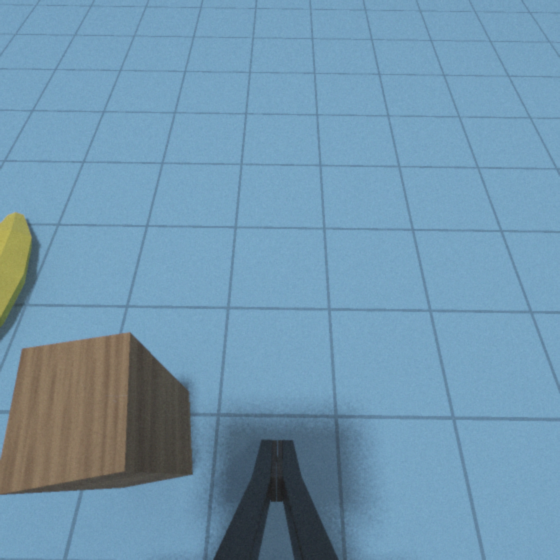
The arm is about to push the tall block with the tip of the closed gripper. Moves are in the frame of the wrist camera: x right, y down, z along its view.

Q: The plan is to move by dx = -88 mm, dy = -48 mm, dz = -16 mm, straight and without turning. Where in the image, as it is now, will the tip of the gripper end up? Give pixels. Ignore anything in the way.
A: (54, 349)

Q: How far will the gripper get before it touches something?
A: About 30 mm

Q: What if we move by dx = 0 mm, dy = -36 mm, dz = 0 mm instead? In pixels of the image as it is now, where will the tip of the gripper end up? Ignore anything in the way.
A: (277, 369)

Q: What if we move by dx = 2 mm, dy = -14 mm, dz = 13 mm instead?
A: (280, 409)
